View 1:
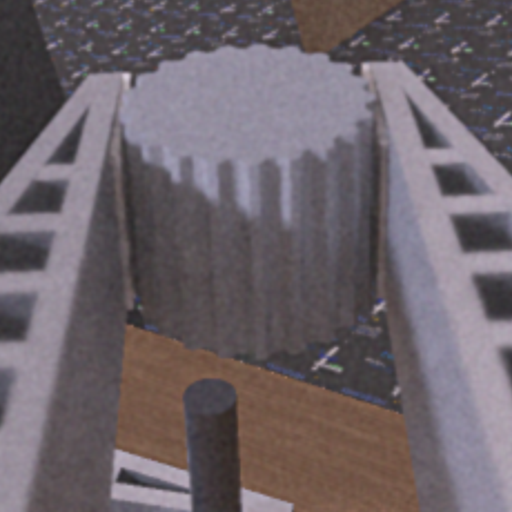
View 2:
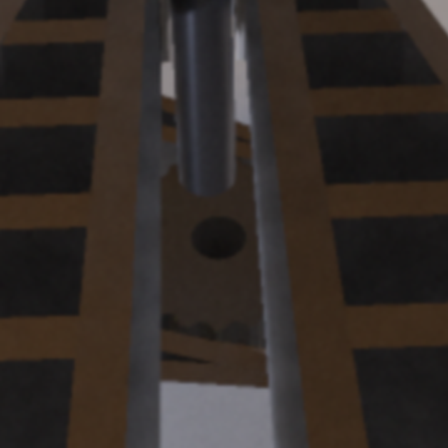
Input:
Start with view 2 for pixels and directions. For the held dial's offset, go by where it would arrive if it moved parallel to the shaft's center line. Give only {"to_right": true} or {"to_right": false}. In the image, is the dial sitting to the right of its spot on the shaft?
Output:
{"to_right": true}

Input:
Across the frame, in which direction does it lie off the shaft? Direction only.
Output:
right

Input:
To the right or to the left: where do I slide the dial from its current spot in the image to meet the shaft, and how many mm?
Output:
To the left, 1 mm

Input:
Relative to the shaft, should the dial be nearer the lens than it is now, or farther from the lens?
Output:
Nearer
